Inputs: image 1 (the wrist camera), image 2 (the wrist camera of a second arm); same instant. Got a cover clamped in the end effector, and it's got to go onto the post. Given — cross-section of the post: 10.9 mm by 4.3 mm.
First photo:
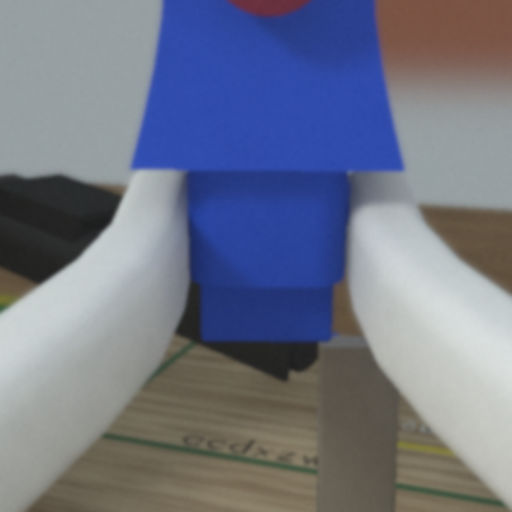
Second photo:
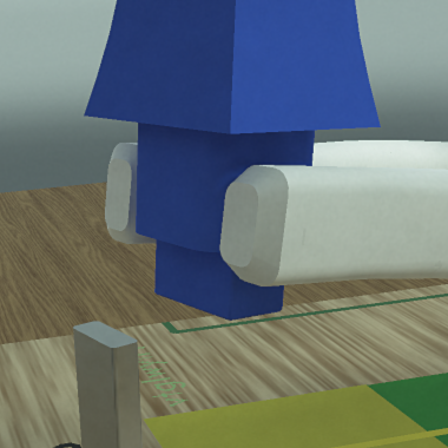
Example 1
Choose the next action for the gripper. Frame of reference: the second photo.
Swing the cover's tail end 3.9° left and 3.5° closer to the camera, pivoting on its lower end. Roll it 2.1° clockwise, as seen from its tail end. Move the cover 15 mm left and 5 mm farther from the camera. Then push it straight on.

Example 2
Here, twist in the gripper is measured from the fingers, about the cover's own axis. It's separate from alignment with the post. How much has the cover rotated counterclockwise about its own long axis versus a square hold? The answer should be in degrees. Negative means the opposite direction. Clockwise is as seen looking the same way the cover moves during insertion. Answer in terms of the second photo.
0.0
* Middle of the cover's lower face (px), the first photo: (266, 327)
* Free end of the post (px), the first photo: (359, 341)
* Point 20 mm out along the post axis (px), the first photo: (362, 196)
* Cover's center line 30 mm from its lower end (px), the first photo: (268, 83)
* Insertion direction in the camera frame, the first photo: [0.00, 0.97, 0.24]
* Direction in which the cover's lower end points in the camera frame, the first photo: [-0.01, 0.95, 0.32]
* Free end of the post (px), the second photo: (104, 333)
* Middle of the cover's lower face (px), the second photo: (216, 302)
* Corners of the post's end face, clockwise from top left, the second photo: (71, 326), (97, 320), (139, 341), (112, 348)
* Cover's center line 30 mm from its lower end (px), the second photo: (228, 59)
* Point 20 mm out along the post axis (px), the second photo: (95, 188)
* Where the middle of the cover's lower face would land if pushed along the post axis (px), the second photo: (217, 341)
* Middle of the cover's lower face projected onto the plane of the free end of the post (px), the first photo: (266, 368)

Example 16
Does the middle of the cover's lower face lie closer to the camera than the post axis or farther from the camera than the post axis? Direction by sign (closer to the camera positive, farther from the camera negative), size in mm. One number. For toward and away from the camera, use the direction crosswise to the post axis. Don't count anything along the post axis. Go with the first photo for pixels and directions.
10

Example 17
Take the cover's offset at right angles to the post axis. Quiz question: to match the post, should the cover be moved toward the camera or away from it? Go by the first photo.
Away from it
